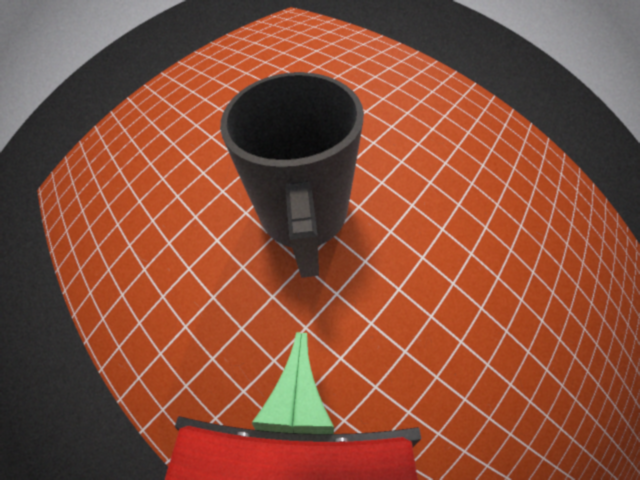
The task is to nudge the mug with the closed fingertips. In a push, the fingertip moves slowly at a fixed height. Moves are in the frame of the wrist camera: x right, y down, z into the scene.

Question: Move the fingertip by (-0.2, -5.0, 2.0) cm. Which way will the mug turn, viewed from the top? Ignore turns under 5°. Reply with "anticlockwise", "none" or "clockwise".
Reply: none
